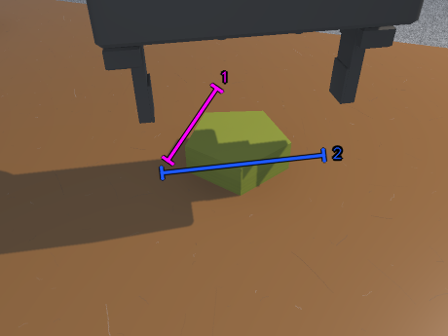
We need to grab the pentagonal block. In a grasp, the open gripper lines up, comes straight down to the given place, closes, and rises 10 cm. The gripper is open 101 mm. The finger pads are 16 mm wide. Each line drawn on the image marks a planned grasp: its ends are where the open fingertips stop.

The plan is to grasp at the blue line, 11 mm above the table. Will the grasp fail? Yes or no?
No
